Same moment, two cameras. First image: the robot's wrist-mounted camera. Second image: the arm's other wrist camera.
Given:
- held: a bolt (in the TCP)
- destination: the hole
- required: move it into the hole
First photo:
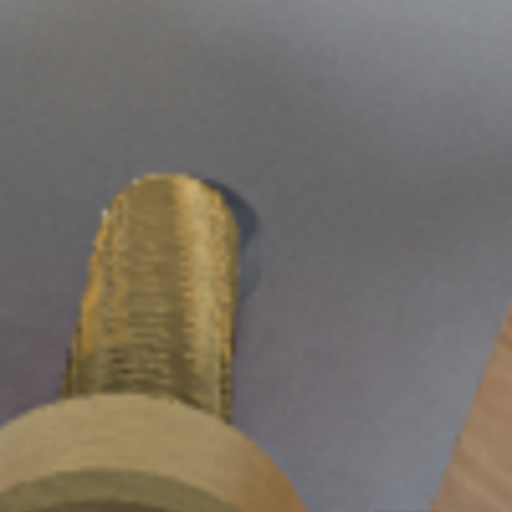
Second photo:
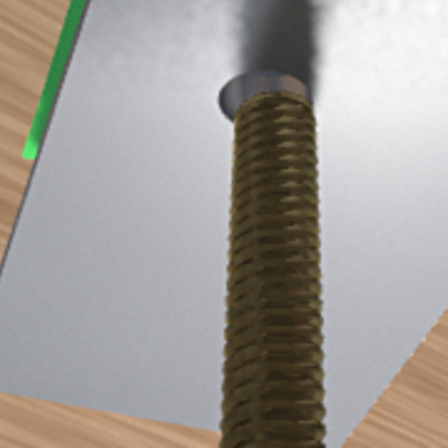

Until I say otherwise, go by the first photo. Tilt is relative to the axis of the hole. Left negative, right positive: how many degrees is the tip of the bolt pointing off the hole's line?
4°
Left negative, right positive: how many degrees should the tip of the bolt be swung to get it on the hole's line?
-4°
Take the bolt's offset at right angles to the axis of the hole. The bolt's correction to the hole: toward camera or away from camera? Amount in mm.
Away from camera, 1.2 mm.
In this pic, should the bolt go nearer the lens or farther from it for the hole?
Farther
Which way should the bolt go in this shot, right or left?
It should go right.
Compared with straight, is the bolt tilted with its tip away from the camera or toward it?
It's tilted with its tip away from the camera.
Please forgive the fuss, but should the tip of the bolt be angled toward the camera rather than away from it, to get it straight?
Yes
